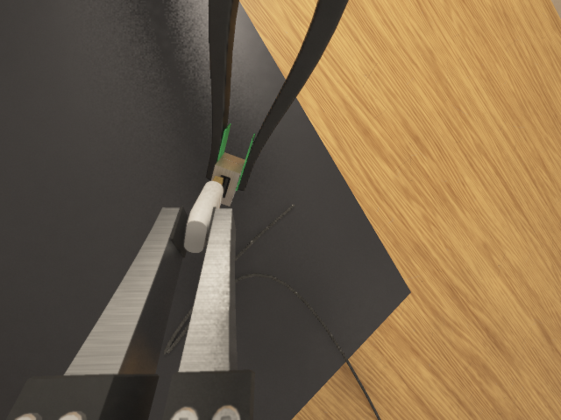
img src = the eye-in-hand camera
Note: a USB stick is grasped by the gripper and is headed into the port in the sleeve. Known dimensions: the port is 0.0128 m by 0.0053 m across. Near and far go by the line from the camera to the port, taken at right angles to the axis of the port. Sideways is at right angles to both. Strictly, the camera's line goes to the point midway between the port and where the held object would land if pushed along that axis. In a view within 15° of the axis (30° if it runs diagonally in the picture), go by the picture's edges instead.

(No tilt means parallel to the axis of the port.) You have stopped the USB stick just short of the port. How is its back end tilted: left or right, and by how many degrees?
Right, 3°

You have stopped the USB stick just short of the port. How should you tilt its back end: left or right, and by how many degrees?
Left, 3°

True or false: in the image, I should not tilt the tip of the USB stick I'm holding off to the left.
True

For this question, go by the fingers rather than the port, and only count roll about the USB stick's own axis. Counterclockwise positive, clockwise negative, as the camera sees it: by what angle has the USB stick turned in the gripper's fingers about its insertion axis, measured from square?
-16°

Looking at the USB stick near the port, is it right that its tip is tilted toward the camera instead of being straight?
Yes

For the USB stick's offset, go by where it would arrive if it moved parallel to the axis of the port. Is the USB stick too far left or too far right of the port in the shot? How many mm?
Left, 2.5 mm
